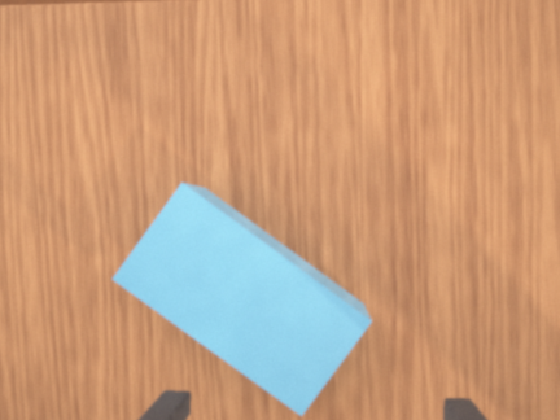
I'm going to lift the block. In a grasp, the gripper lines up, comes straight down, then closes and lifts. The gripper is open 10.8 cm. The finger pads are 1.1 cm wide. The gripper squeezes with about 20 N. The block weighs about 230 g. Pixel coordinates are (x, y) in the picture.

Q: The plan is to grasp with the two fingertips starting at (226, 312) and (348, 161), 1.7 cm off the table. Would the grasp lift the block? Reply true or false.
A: false
